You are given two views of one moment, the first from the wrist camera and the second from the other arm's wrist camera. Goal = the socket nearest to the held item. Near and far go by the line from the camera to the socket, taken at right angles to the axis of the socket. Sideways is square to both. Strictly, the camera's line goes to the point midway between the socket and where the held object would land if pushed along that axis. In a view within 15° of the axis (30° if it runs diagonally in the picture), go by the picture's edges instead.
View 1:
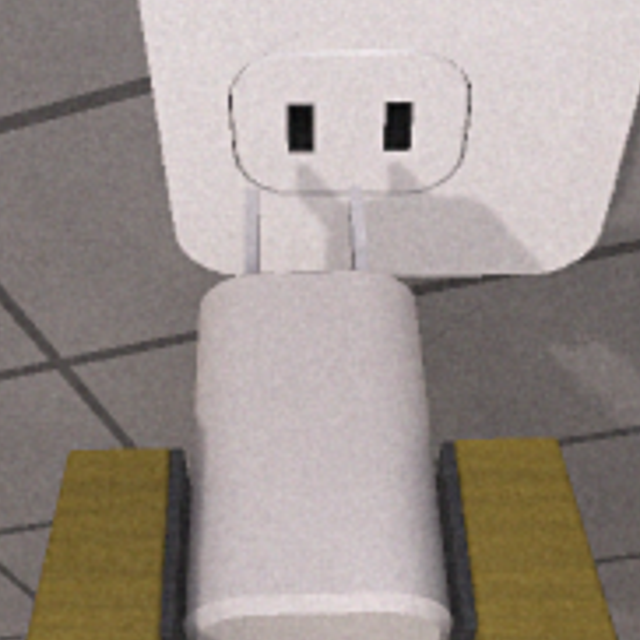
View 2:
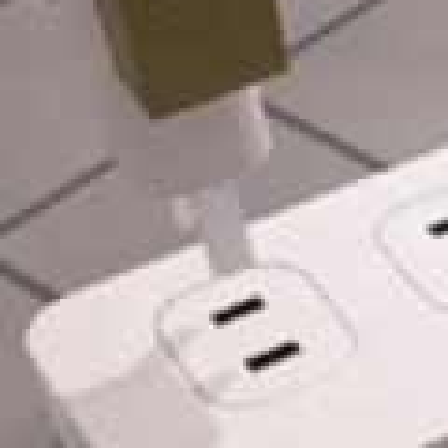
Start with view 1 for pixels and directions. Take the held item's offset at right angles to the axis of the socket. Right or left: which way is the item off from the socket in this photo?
It's off to the left.
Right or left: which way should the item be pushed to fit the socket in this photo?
It should be pushed to the right.
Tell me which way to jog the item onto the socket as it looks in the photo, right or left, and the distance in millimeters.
Right, 5.8 millimeters
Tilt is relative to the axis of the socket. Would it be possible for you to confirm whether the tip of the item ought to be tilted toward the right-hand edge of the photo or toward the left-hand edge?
It ought to be tilted toward the right-hand edge.
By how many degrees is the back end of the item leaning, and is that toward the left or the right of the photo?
2°, toward the right.
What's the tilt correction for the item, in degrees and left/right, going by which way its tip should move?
2° right
